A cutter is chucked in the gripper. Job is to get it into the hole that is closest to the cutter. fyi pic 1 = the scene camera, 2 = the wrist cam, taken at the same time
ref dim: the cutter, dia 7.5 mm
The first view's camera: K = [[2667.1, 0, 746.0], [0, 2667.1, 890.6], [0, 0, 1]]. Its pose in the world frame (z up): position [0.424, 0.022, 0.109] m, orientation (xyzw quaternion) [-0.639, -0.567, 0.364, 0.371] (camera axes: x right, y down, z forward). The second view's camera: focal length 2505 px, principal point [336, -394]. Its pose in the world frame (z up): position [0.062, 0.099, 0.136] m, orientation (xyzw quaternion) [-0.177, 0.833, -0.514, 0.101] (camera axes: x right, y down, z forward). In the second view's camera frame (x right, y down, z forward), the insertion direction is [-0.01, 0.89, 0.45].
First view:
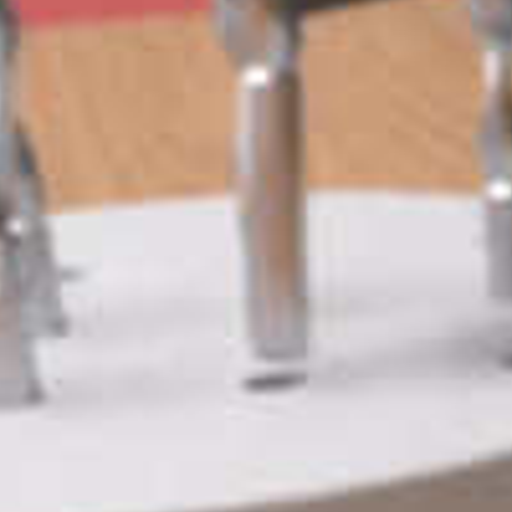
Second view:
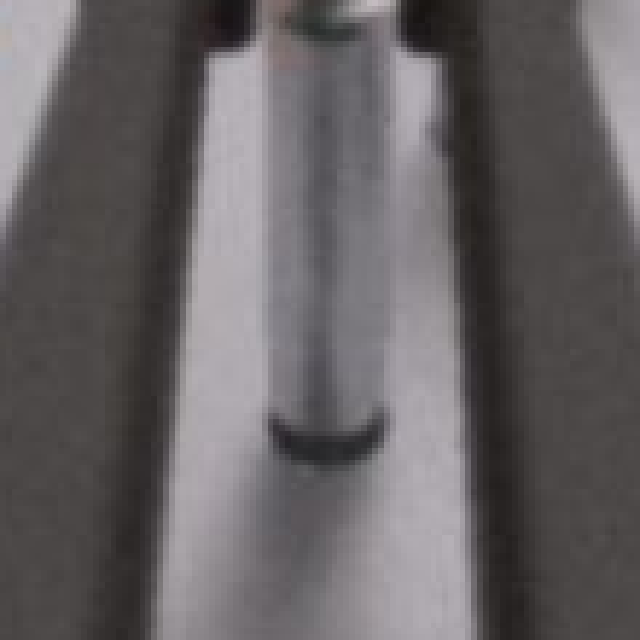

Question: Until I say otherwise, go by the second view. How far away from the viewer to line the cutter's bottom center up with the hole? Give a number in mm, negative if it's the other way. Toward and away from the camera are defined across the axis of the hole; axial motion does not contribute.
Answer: +1.0

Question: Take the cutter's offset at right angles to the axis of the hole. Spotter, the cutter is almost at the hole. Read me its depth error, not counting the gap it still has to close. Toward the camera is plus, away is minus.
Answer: +1.0 mm

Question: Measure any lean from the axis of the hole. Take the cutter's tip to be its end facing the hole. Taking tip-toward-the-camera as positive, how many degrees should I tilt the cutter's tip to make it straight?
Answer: 5 degrees

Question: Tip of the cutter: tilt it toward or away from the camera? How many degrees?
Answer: Toward, 5°
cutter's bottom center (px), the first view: [279, 355]
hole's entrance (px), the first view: [274, 381]
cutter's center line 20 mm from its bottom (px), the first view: [273, 185]
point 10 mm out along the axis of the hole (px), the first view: [263, 298]
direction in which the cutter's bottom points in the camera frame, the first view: [-0.04, 0.91, 0.42]
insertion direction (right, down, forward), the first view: [0.04, 0.89, 0.46]
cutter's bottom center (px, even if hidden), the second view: [326, 395]
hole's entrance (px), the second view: [326, 419]
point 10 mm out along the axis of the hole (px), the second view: [328, 297]
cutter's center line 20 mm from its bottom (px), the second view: [328, 161]
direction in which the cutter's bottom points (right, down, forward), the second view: [-0.01, 0.85, 0.53]
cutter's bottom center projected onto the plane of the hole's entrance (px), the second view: [326, 431]
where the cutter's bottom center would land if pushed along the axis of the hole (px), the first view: [282, 379]

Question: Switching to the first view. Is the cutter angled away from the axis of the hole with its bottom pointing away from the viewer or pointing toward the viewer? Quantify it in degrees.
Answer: toward, 1 deg
